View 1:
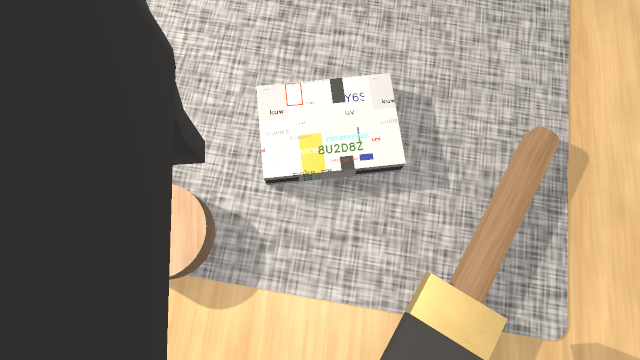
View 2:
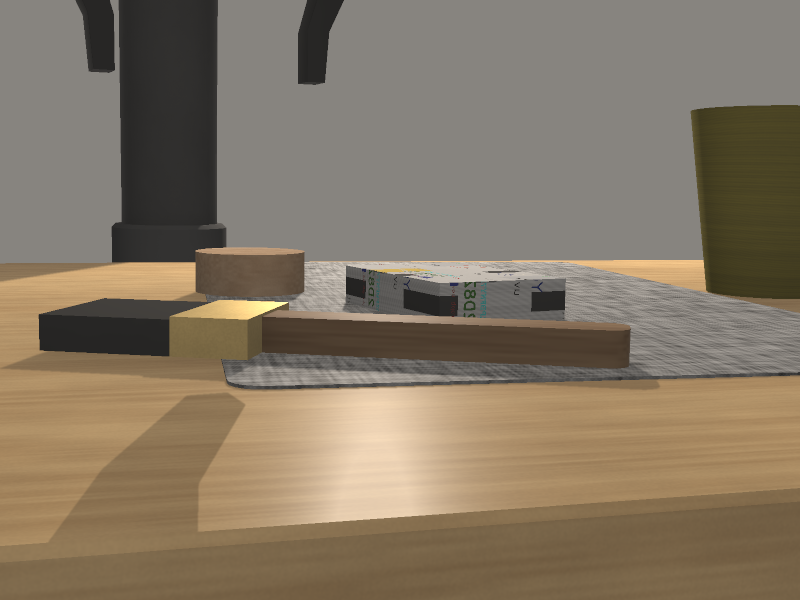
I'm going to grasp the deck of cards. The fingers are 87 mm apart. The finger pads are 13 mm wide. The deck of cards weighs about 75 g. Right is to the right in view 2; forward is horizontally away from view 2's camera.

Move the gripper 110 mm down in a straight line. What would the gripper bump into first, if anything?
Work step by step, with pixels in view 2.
Path of the gripper's tip: [211, 77] to [212, 321]
Height above the table: 102 mm to -9 mm
After 103 mm, a finger hits the table at [117, 309].
Answer: The table
